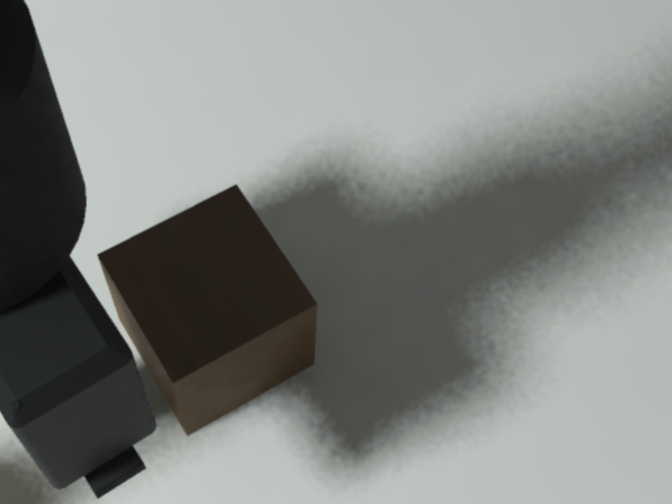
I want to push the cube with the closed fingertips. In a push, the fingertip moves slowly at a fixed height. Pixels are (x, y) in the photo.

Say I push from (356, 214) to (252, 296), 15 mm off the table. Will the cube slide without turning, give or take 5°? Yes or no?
Yes
